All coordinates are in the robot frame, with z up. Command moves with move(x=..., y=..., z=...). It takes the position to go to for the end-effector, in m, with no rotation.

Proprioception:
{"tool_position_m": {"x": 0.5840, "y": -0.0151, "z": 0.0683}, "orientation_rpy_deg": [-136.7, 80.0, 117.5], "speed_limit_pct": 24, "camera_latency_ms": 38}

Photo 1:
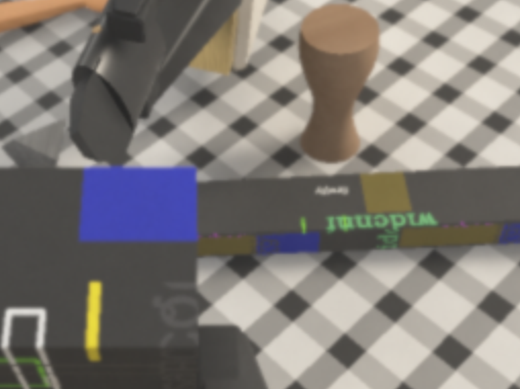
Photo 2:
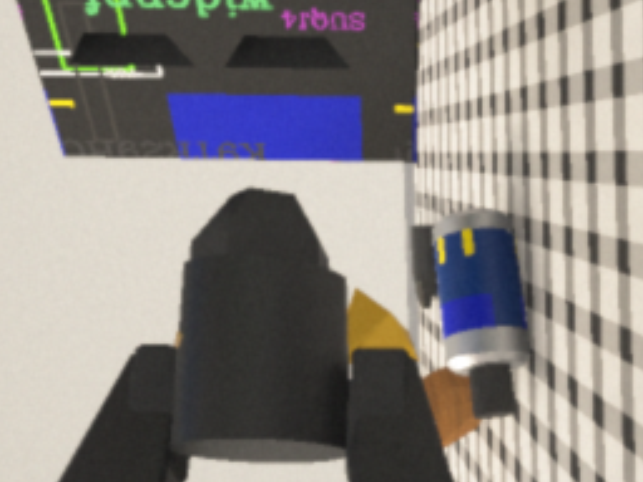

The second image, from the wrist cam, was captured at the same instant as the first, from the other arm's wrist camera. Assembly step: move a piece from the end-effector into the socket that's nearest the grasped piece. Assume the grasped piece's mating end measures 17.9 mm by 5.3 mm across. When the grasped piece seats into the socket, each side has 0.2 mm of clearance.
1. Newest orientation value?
[-136.7, 80.0, 117.5]
